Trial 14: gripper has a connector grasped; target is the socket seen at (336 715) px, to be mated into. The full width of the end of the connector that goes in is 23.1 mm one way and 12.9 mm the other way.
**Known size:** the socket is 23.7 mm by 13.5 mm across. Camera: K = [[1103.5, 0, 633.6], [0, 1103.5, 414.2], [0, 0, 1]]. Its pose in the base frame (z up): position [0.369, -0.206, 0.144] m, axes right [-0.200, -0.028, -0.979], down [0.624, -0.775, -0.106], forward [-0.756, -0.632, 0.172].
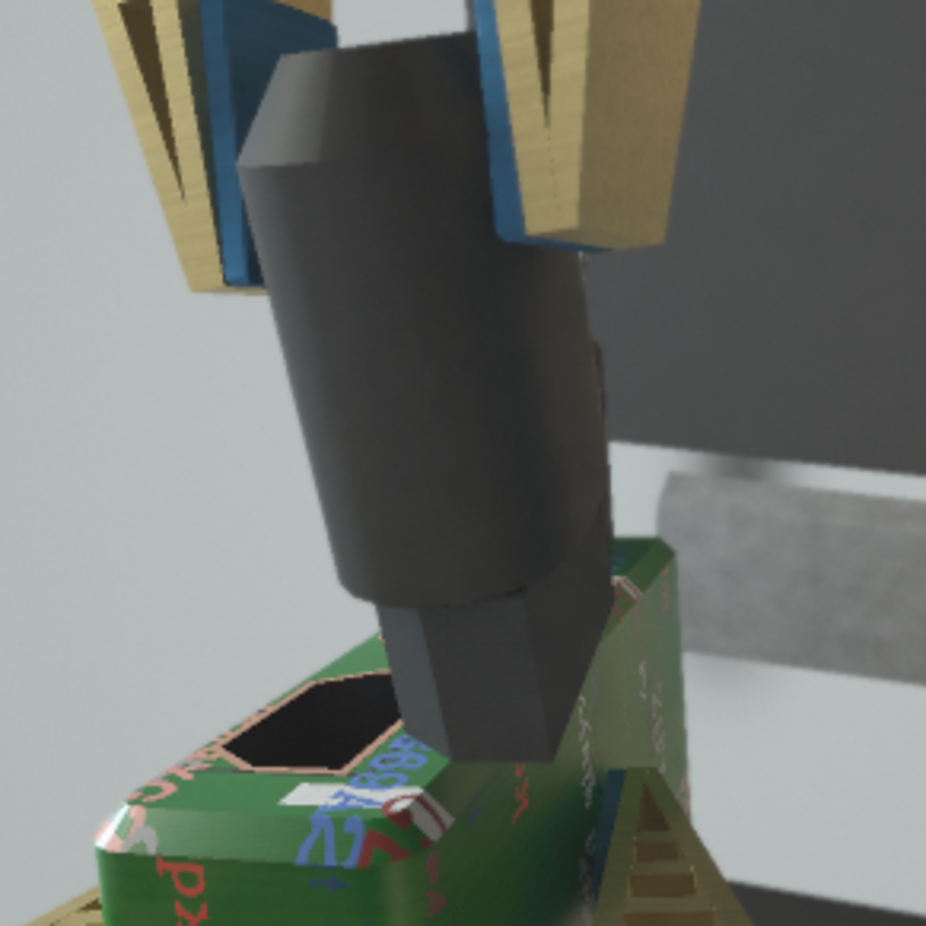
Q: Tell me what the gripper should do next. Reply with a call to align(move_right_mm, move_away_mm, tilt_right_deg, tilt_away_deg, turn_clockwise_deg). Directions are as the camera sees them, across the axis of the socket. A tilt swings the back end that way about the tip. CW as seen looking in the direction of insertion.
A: align(-15.4, 14.1, 7, 13, 1)

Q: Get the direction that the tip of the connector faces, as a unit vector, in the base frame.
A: [0.30, -0.94, -0.17]

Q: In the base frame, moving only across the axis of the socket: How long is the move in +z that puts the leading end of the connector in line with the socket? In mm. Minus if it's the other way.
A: +19.5

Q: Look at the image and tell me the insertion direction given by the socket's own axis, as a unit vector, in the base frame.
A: [0.54, -0.83, -0.15]
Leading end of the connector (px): (513, 674)
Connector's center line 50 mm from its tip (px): (391, 45)
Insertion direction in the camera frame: [0.06, 0.99, 0.09]
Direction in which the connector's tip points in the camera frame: [0.13, 0.93, 0.34]
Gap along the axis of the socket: 6.3 mm
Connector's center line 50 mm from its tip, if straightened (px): (469, 58)
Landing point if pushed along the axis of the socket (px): (518, 747)
